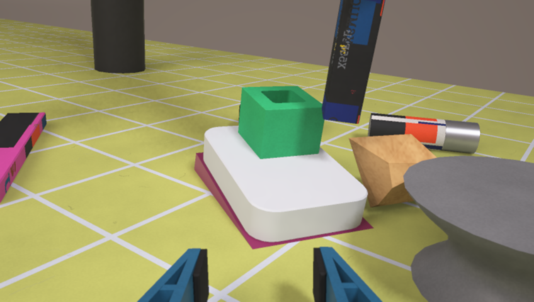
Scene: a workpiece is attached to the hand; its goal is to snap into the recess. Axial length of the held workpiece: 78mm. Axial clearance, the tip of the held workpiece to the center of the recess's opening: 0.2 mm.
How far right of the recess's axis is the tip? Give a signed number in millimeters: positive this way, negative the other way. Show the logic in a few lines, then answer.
Tip at (339, 115), recess at (283, 96)
Gap along the axis ≈ 0.2 mm
Pushed straight in, it lands at (339, 116)
Its miss has a component of 58.7 px right
Scale that way ≈ 2.16 px/mm
Offset = 58.7 / 2.16 = 27.2 mm
Answer: 27.2

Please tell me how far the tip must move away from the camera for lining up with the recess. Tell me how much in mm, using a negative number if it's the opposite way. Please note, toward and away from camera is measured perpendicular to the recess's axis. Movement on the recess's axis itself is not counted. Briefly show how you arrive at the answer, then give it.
Tip at (339, 115), recess at (283, 96)
Gap along the axis ≈ 0.2 mm
Pushed straight in, it lands at (339, 116)
Its miss has a component of 11.5 px closer to the camera
Scale that way ≈ 0.71 px/mm
Offset = 11.5 / 0.71 = 16.2 mm
Answer: 16.2

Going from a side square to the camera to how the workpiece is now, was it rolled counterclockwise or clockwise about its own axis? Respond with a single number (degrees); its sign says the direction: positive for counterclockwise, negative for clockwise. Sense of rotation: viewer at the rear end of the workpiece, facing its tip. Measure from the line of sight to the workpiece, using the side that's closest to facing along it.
8

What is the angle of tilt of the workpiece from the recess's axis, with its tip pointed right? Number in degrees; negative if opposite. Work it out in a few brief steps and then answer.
Tip at (339, 115)
30 mm back along its center line: (352, 49)
If it were straight, that would be at (352, 49)
The difference has a component of 0.5 px right
At about 2.41 px/mm, that's 0.5 / 2.41 = 0.2 mm
Its rear end leans asin(0.2 / 30) = 0° that way
Answer: 0

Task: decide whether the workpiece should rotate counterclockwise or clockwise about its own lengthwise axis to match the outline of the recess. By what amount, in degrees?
Counterclockwise, 26 degrees

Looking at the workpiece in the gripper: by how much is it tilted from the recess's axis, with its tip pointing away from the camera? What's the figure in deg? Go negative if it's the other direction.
0
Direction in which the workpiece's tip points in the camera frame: [-0.11, 0.90, 0.42]
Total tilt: 0 degrees
